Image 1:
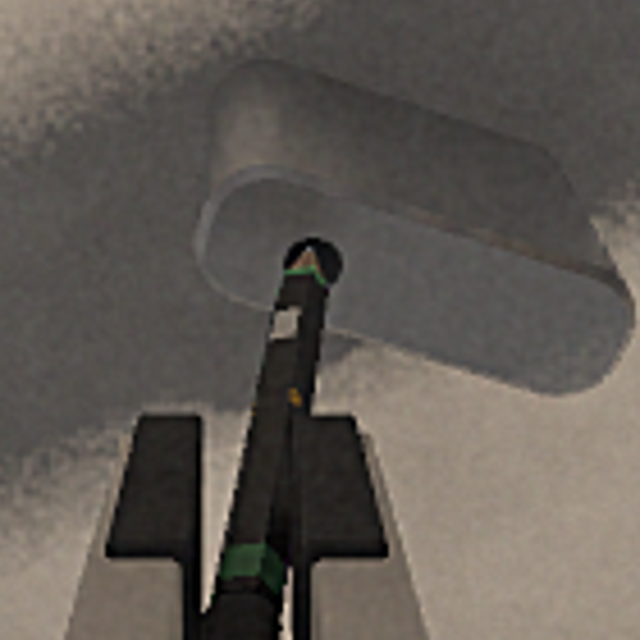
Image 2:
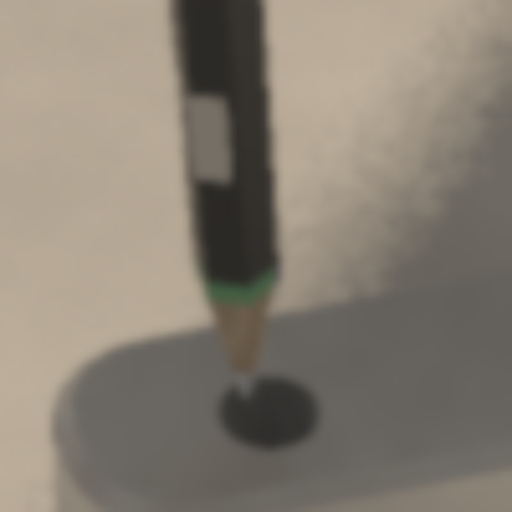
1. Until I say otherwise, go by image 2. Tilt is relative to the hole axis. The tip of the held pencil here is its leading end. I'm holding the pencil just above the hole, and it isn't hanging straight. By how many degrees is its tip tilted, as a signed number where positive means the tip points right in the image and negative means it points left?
5°
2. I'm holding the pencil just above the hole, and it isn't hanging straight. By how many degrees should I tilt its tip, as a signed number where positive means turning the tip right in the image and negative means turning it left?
-5°
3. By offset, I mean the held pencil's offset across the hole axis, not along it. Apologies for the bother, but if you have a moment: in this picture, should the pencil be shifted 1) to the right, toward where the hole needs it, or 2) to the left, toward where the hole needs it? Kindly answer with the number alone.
1
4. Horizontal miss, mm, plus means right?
-2 mm
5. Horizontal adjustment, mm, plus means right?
2 mm
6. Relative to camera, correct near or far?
Near
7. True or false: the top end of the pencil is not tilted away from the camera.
True
